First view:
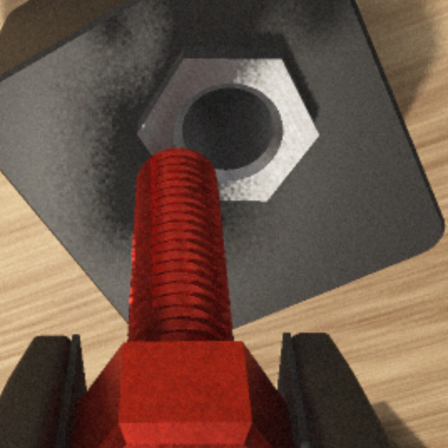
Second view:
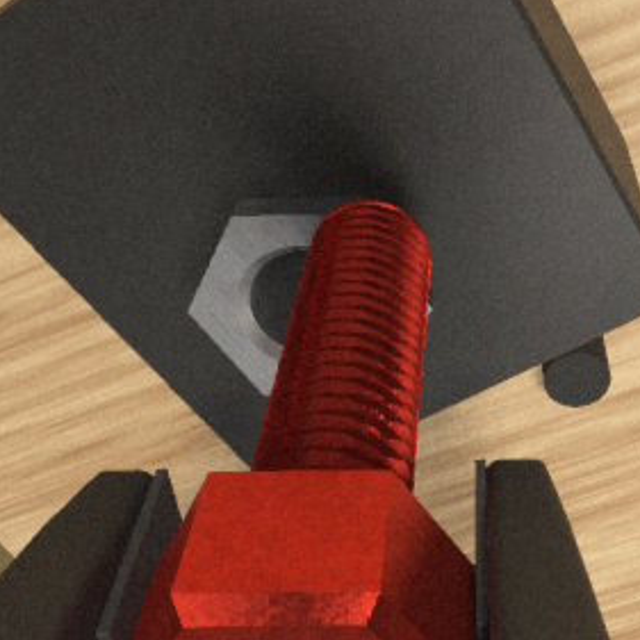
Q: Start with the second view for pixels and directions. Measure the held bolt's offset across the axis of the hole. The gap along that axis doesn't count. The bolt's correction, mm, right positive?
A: -8.2 mm
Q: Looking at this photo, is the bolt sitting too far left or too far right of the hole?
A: It's sitting too far right.
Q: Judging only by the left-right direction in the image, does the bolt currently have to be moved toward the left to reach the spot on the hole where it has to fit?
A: Yes
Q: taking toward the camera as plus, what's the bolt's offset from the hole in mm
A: +14.8 mm
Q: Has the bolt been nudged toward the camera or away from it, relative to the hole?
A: Toward it
